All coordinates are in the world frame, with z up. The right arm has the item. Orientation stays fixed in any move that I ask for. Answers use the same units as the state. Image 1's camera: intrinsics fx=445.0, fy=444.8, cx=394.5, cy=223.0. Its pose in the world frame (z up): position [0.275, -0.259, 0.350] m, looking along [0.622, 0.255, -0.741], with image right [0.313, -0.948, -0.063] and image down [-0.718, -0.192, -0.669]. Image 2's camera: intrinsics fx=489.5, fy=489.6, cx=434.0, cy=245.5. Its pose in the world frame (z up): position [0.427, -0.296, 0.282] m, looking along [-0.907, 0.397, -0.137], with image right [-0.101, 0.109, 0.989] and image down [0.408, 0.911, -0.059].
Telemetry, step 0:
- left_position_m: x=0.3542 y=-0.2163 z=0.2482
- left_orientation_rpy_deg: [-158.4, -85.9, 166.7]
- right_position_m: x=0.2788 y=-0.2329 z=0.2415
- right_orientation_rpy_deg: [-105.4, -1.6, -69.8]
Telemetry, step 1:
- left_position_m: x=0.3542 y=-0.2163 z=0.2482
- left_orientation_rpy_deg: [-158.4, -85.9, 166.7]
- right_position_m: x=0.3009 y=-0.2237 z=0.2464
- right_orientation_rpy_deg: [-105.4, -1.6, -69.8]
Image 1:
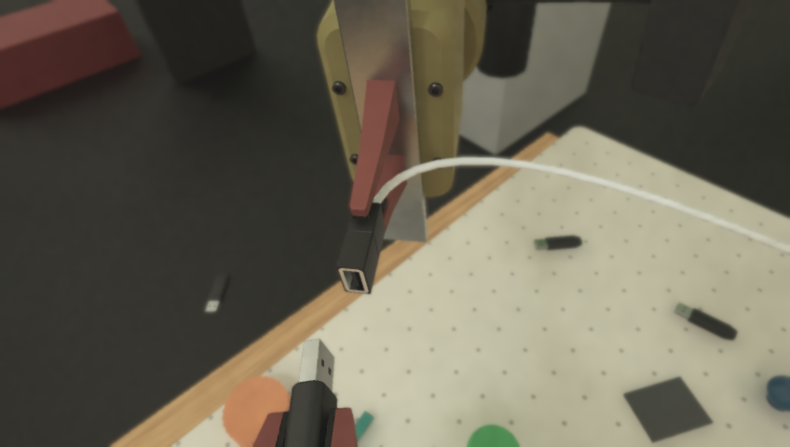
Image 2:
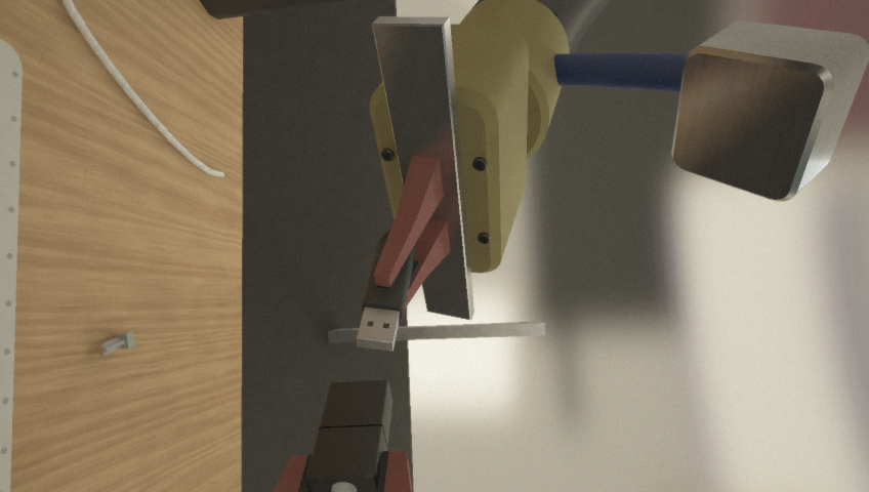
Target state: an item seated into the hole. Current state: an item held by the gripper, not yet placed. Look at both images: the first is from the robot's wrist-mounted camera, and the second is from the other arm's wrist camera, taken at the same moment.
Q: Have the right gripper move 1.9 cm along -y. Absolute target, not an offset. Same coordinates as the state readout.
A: x=0.3009 y=-0.2427 z=0.2464
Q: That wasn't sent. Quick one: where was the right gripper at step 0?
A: x=0.2788 y=-0.2329 z=0.2415
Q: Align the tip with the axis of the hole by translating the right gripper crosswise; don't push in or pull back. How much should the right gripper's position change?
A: x=0.0006 y=-0.0043 z=0.0002
